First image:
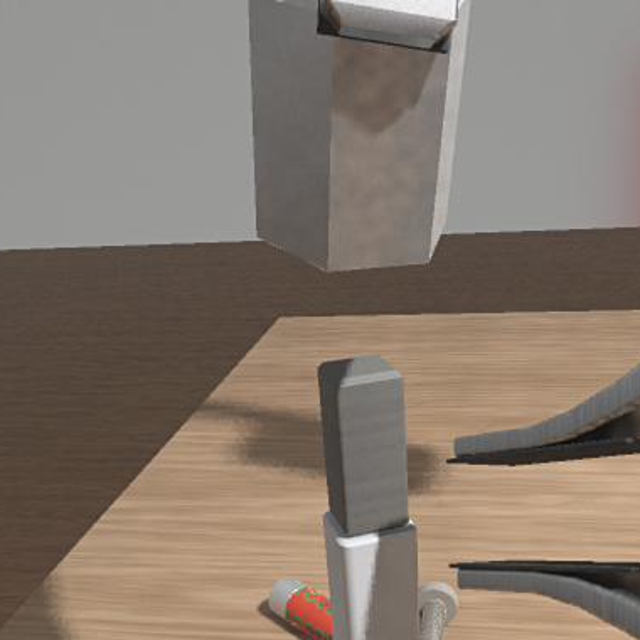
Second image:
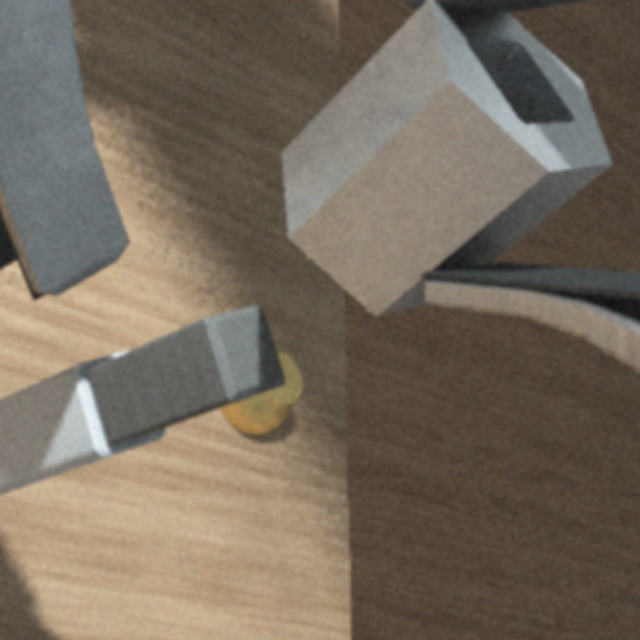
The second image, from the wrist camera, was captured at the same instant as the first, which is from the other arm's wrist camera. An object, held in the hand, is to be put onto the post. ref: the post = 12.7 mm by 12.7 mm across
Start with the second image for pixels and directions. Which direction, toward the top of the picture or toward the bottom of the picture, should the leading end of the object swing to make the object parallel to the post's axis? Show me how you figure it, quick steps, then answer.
Leading end at (361, 227)
30 mm back along its center line: (509, 91)
If it were straight, that would be at (542, 145)
The difference has a component of 62.8 px toward the top of the picture
At about 8.18 px/mm, that's 62.8 / 8.18 = 7.7 mm
Its rear end leans asin(7.7 / 30) = 15° that way, so its leading end points toward the bottom of the picture
Final answer: up
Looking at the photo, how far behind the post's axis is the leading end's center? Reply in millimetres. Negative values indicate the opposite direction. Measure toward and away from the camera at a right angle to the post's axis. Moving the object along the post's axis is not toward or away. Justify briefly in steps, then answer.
The second image: leading end at (361, 227), post at (251, 349)
The first image: leading end at (353, 231), post at (359, 365)
Let g be the gap along the axis, d the offset away from the second image's camera, and s the offset downward in the second image
s ≈ -9.7 mm
In the second image it looks 20.1 mm out along the axis: 0.72 g + 0.69 d + 0.03 s = 20.1
In the first image it looks 20.5 mm out along the axis: 0.95 g - 0.12 d + 0.28 s = 20.5
Solving: g = 24.9 mm, d = 3.6 mm
Final answer: +3.6
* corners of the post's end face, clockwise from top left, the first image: (322, 362), (377, 353), (397, 369), (338, 379)
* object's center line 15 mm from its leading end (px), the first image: (357, 129)
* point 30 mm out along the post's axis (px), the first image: (347, 187)
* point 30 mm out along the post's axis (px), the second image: (404, 288)
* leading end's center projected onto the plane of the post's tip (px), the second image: (241, 282)
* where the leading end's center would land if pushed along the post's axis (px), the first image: (362, 384)
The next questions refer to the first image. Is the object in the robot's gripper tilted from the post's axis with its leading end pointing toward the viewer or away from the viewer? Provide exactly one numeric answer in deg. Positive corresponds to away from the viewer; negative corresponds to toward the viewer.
+14
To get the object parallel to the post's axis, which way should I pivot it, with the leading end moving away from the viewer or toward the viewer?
toward
